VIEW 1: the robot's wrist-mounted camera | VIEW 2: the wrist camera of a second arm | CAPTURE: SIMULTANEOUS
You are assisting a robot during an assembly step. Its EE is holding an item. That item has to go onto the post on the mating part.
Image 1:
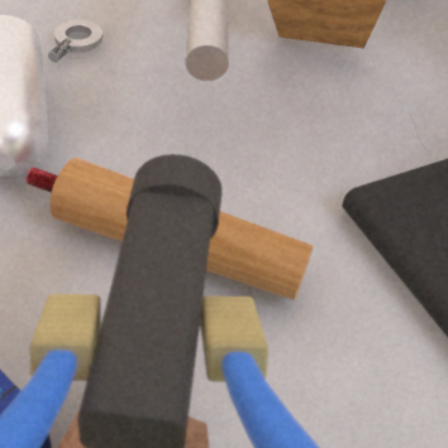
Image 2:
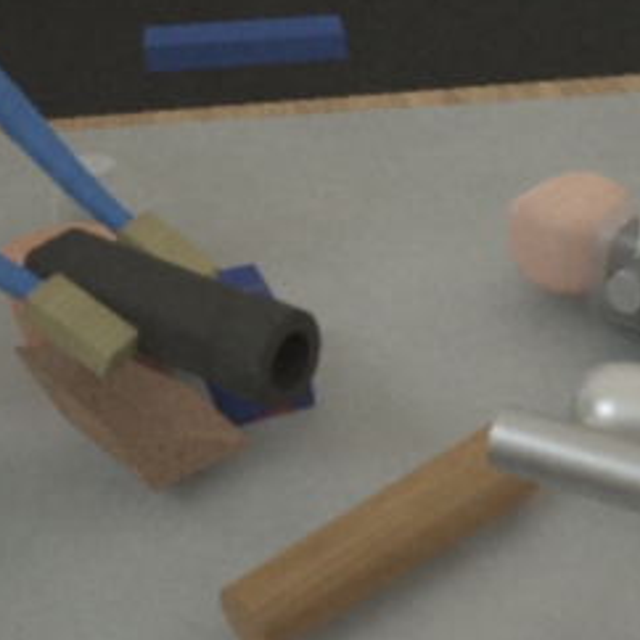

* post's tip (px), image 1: x=207, y=63
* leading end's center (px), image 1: x=177, y=187
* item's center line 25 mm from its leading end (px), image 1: x=162, y=268
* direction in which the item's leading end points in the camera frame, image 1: [0.12, -0.67, 0.73]
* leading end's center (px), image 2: x=291, y=361
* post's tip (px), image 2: x=501, y=436
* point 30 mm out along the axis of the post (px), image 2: x=357, y=395
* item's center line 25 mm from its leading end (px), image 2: x=193, y=322
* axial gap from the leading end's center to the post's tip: 49 mm
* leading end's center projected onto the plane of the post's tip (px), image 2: x=514, y=424
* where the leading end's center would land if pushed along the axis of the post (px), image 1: x=185, y=66
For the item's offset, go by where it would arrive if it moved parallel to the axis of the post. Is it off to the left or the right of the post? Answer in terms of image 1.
left
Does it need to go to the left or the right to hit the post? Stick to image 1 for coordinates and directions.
right
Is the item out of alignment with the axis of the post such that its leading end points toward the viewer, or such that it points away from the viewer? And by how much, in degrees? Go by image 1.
away, 3°
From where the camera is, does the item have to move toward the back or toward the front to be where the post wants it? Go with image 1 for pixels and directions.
front
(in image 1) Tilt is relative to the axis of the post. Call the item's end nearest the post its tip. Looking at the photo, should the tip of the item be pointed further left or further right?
It should be pointed further left.
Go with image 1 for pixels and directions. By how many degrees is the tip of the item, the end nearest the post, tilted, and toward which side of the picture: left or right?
5° to the right
